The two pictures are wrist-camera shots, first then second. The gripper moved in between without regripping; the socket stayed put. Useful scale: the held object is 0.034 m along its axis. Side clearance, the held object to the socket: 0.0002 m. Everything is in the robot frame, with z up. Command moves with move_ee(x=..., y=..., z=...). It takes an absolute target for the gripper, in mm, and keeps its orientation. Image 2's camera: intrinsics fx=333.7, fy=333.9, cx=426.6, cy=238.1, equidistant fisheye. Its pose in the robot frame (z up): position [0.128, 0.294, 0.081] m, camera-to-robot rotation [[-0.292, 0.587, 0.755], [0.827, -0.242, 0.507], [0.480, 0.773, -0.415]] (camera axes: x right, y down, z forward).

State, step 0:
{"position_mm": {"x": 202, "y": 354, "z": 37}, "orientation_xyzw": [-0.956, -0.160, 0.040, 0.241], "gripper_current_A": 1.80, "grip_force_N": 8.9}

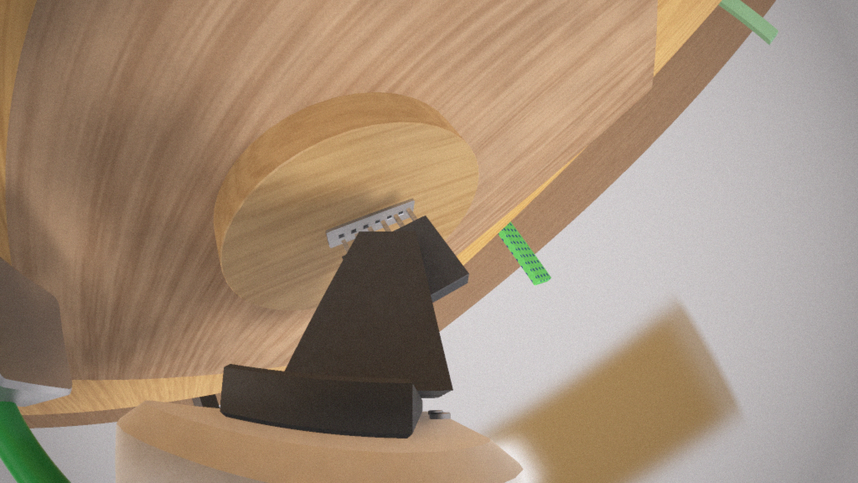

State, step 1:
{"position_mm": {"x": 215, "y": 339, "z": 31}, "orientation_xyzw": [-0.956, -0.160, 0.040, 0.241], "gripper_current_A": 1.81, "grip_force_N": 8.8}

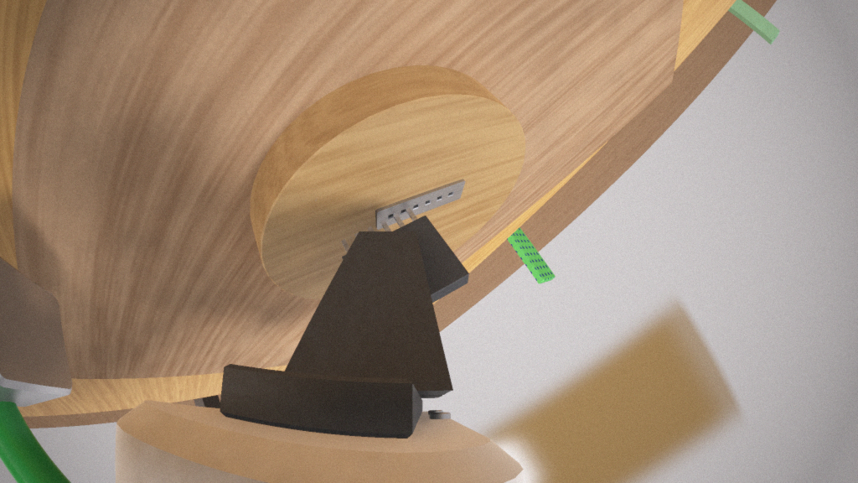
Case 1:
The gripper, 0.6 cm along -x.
move_ee(x=209, y=339, z=31)
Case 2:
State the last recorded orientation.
[-0.956, -0.160, 0.040, 0.241]
